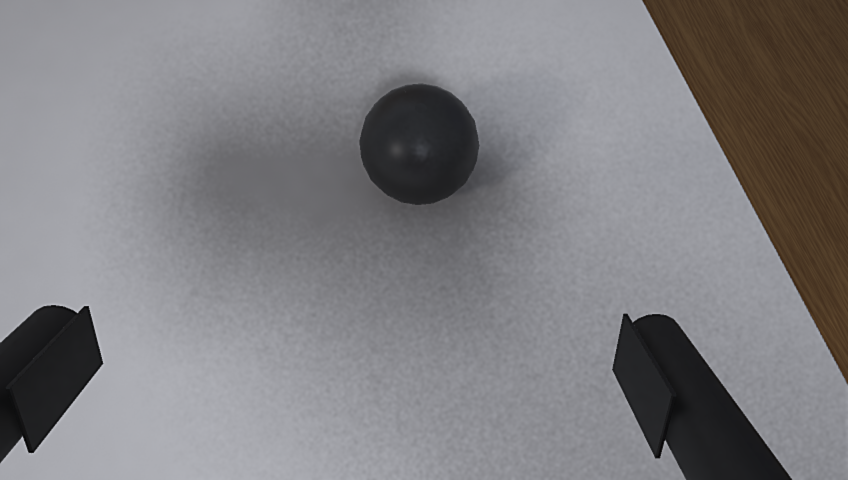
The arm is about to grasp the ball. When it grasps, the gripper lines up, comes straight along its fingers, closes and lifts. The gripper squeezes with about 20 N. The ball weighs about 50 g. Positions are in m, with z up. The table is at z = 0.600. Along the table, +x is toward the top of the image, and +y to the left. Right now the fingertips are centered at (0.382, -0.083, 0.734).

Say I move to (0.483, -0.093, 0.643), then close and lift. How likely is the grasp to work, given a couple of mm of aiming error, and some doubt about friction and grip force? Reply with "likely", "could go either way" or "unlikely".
unlikely
